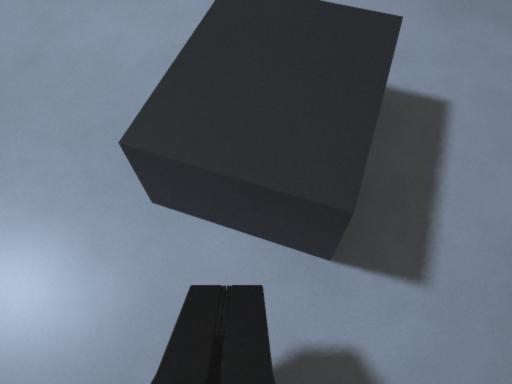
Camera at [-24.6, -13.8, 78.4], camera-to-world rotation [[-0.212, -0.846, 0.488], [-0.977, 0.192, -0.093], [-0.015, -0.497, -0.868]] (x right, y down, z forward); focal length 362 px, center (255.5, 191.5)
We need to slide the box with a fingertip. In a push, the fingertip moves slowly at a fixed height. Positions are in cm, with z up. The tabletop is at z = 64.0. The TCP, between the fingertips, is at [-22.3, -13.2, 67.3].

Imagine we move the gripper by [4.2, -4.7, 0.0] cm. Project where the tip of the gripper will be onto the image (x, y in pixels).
[336, 171]

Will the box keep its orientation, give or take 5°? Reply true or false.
false

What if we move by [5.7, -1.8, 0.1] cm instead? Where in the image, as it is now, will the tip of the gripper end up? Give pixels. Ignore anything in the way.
[247, 151]

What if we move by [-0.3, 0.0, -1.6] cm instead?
[233, 337]

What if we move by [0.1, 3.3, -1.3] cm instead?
[130, 345]

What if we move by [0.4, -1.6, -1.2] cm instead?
[276, 300]

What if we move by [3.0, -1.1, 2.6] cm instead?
[242, 180]
